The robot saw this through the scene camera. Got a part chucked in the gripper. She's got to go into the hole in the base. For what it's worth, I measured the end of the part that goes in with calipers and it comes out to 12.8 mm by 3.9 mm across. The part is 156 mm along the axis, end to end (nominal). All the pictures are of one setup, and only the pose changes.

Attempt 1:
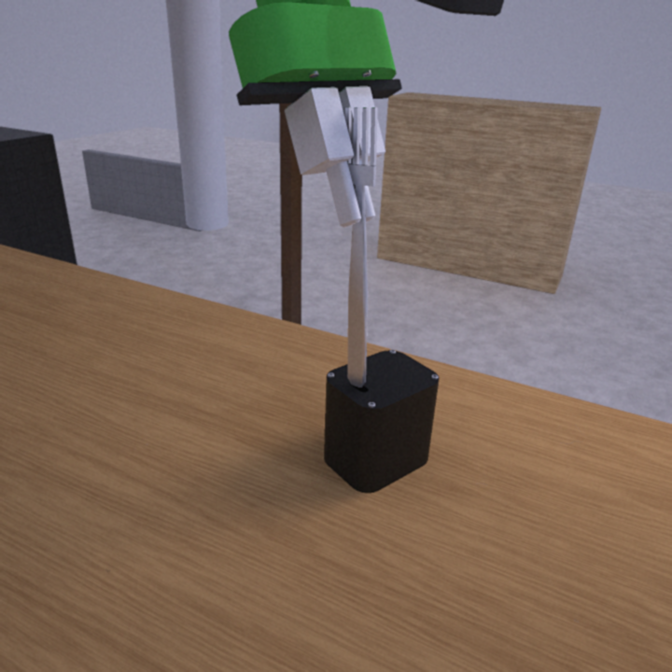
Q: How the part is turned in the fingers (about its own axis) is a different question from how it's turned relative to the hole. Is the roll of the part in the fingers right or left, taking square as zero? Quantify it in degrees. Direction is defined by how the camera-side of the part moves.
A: right, 14 degrees
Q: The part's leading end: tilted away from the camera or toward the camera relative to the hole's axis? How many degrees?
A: toward, 5 degrees
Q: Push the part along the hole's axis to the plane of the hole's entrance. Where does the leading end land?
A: [356, 387]

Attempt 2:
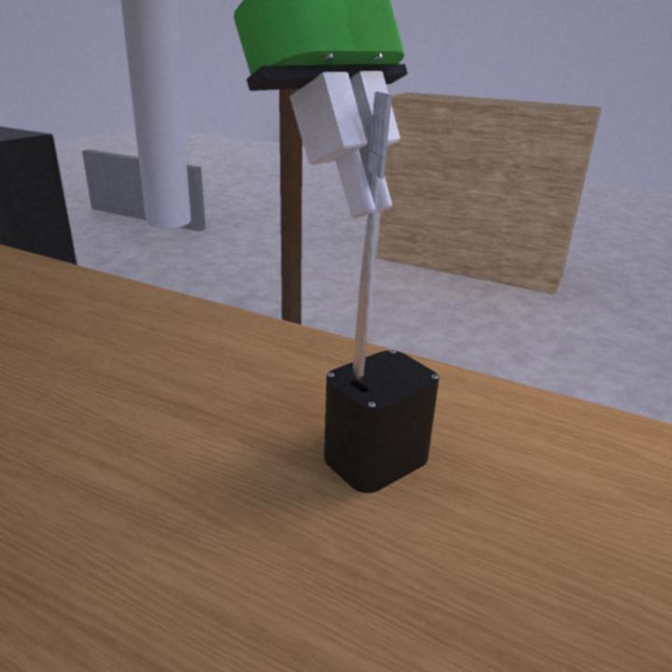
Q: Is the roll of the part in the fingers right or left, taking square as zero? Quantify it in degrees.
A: left, 28 degrees
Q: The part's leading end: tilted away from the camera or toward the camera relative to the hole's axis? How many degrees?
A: toward, 1 degree
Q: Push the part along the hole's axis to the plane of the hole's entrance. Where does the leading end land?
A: [356, 389]

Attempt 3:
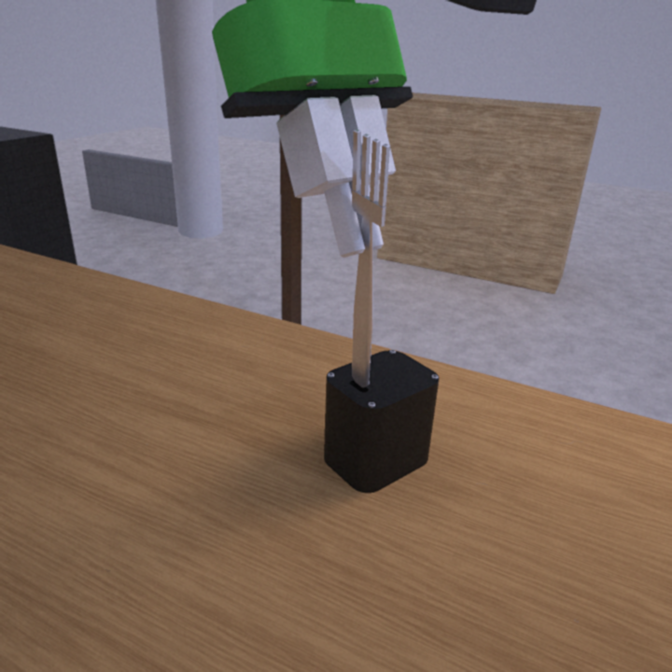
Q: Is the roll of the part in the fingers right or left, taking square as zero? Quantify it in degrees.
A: right, 7 degrees
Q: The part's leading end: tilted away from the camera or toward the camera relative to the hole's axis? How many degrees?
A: away, 19 degrees
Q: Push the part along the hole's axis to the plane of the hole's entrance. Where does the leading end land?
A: [359, 391]

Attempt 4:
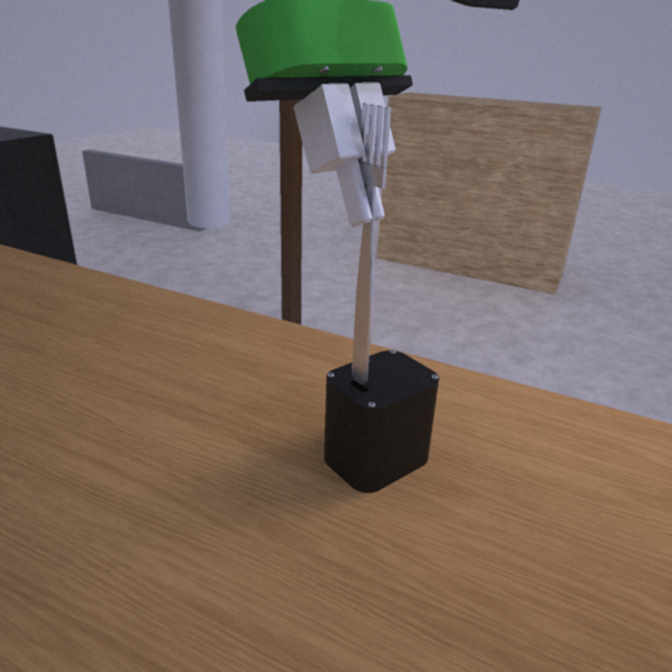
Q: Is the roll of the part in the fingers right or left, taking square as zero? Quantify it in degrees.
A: 0 degrees
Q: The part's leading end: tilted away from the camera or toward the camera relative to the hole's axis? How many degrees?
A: 0 degrees
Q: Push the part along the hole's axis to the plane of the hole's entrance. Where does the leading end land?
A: [358, 386]
